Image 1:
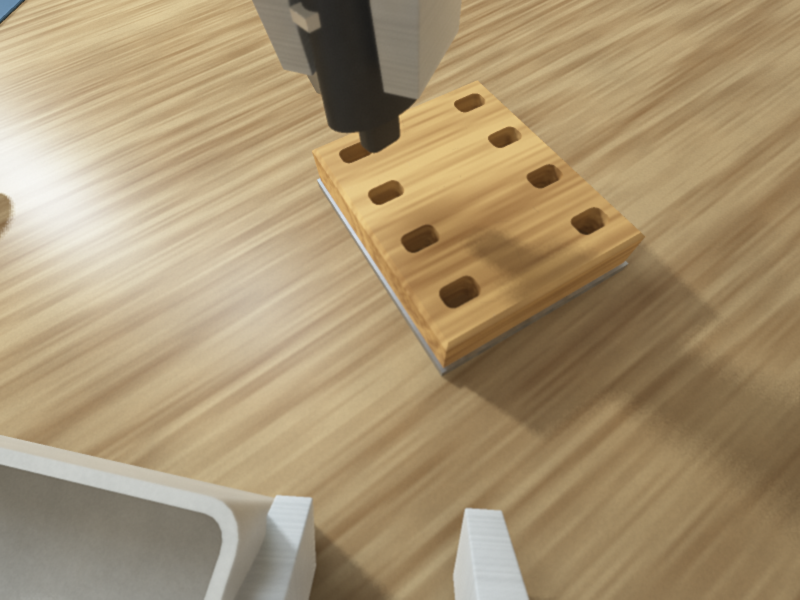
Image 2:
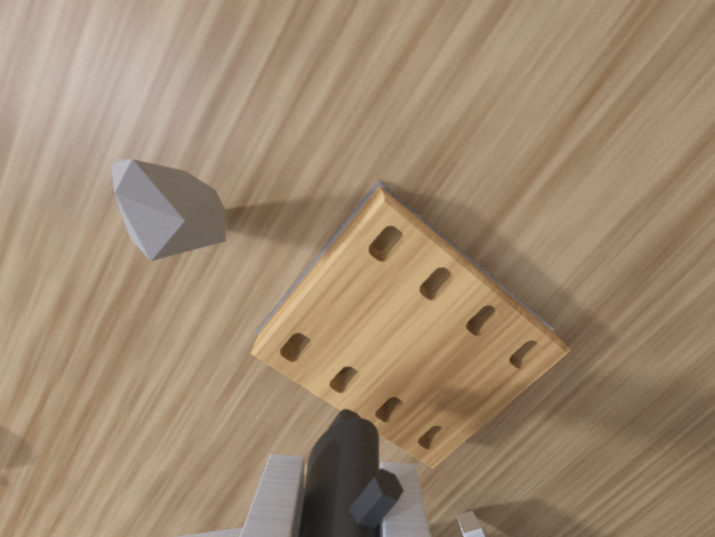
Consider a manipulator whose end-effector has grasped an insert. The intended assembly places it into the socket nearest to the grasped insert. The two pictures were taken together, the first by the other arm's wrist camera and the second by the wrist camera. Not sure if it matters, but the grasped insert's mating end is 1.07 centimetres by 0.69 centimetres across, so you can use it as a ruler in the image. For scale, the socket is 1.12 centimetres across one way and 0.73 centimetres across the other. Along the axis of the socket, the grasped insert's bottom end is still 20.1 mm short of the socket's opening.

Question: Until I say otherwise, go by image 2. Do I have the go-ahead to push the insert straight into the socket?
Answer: Not yet. Swing the insert's back end 2.1° right, pivoting on its leading end. Turn it 9.8° clockwise, as seen from its back end. Then push it straight in.
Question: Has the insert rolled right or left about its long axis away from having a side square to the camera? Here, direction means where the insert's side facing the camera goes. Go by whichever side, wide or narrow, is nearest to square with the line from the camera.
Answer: Right
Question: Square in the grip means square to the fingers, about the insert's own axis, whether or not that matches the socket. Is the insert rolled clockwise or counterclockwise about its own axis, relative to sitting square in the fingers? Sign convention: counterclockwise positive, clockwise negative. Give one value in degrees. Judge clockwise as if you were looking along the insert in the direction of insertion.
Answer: -25.8
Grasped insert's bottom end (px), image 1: (380, 140)
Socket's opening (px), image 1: (386, 192)
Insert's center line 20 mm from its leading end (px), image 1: (370, 66)
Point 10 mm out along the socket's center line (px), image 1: (383, 168)
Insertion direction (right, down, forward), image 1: [0.04, 0.46, 0.89]
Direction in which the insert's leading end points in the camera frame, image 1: [0.07, 0.47, 0.88]
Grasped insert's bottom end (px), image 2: (344, 423)
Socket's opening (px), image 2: (344, 380)
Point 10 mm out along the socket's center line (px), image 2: (344, 399)
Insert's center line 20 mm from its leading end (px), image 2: (340, 484)
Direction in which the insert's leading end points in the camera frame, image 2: [0.02, -0.35, 0.94]
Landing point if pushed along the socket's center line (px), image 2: (345, 379)
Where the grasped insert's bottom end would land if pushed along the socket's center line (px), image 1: (386, 192)
